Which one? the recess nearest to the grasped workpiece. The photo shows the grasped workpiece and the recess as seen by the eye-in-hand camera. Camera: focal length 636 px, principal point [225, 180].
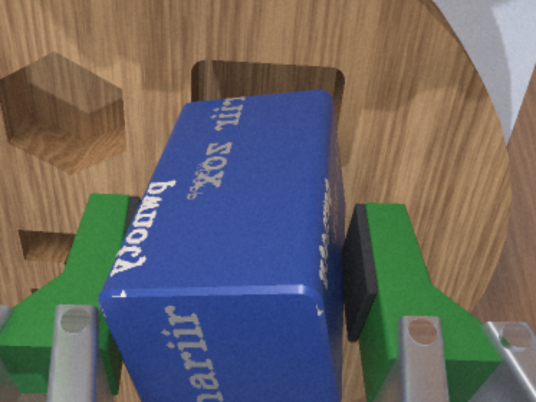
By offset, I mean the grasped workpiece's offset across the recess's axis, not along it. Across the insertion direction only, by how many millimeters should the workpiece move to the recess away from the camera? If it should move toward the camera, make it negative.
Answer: -3 mm
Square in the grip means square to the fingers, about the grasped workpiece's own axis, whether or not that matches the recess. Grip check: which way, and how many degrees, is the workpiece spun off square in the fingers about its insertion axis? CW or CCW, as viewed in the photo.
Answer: CCW 13°
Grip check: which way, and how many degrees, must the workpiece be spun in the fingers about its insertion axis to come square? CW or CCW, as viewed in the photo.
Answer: CW 13°
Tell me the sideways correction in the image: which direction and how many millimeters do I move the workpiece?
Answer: Left, 1 mm
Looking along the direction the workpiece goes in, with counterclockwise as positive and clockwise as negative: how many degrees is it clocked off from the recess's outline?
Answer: 13°
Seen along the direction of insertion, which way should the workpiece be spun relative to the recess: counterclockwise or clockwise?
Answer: It should be spun clockwise.
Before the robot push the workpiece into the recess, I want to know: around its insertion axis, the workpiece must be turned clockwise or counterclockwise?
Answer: Clockwise
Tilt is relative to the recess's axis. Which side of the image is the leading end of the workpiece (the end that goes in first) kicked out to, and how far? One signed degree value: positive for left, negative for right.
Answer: -5°
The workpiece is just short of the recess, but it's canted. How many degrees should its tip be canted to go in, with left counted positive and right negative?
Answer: +5°
